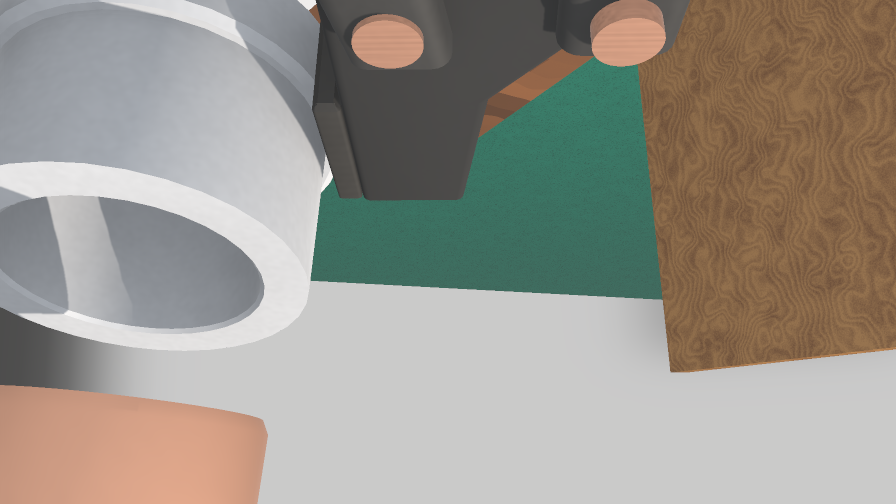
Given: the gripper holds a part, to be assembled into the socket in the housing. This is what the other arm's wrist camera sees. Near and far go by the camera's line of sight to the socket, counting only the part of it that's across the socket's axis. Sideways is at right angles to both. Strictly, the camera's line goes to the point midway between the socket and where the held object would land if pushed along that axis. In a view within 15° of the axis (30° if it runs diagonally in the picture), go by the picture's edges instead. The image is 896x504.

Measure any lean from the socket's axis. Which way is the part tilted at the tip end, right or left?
Left
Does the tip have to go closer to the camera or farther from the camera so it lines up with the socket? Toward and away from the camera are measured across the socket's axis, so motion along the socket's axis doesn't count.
farther
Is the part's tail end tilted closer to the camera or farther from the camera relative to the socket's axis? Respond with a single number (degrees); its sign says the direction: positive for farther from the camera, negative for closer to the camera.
15.3
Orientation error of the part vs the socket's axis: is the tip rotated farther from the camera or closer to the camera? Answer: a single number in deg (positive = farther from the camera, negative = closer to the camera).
-15.3
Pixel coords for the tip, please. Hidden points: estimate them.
(127, 406)
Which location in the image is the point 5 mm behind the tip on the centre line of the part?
(112, 474)
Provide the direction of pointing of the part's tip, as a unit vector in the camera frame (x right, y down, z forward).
[0.09, -0.95, 0.30]
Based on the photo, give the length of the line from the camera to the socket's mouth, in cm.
7.0 cm
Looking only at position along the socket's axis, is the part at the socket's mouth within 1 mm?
no
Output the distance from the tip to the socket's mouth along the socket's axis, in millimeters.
11.9 mm
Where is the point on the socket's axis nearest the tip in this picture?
(92, 408)
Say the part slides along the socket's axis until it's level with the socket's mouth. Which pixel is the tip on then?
(160, 272)
